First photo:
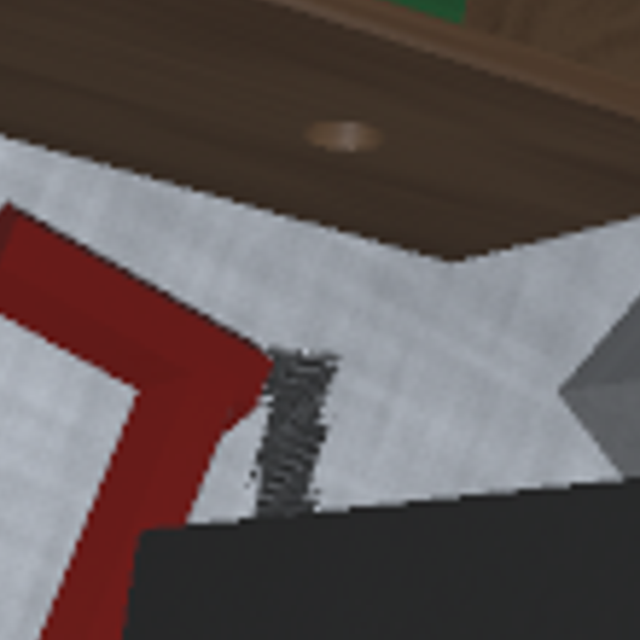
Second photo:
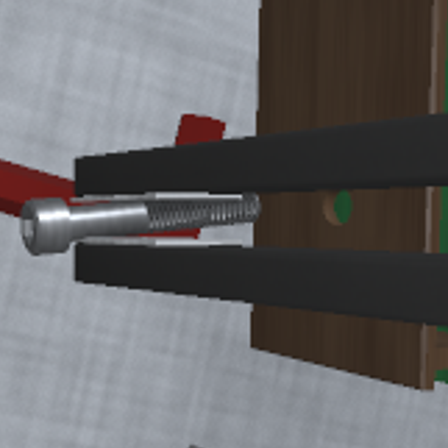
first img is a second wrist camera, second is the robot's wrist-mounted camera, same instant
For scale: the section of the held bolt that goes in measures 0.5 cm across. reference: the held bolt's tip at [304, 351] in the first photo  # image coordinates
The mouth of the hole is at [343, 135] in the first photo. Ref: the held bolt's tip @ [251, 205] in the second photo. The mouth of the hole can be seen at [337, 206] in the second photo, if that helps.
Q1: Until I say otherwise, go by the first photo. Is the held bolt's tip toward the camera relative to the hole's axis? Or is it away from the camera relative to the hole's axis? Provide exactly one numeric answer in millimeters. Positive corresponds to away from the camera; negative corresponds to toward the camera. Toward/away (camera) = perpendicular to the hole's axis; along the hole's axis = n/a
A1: 0.5
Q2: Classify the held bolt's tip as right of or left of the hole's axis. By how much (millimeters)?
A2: 0.4 mm left
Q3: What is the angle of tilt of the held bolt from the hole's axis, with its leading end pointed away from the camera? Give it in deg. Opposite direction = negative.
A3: -10
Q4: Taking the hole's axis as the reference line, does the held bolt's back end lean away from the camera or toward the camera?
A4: Away
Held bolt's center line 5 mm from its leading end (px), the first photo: [293, 427]
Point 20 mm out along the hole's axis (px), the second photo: [220, 205]
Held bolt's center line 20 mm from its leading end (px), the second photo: [117, 219]
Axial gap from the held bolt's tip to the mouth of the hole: 14.3 mm
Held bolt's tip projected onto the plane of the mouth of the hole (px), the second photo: [334, 205]
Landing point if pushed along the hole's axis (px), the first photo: [337, 137]
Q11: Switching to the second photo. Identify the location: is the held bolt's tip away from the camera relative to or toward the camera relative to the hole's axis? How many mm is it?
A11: 0.6 mm away
